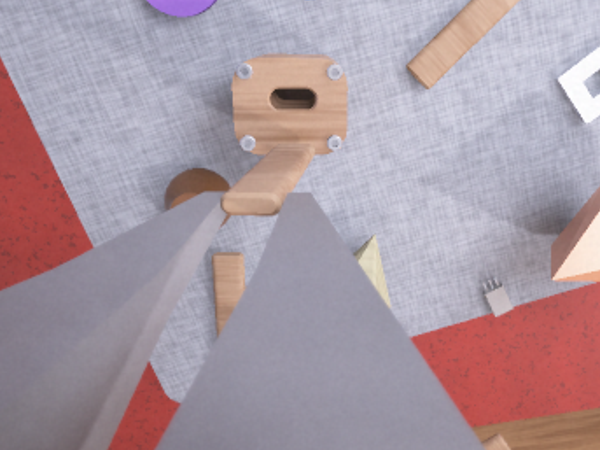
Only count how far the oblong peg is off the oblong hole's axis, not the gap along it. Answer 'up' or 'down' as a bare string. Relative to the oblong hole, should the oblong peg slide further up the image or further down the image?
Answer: up
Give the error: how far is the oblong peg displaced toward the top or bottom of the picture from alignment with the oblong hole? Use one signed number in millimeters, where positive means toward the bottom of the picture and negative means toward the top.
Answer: +21 mm
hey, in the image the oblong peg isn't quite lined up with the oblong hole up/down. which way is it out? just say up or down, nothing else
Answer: down
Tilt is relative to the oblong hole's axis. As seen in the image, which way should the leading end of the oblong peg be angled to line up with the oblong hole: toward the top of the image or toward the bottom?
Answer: top
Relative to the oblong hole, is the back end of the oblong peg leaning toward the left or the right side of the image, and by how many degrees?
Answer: Toward the left side, 7 degrees
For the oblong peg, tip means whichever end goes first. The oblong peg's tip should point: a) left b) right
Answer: a
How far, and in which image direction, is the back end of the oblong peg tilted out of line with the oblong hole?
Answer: 7° to the left
